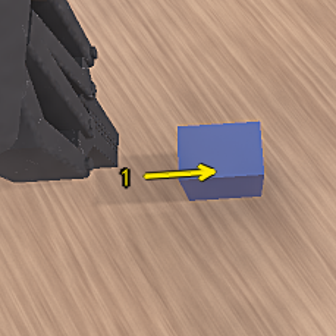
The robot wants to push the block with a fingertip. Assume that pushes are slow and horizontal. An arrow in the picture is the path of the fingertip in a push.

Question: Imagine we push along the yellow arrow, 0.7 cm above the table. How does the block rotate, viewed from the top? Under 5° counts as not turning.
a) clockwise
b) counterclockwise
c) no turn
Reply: c
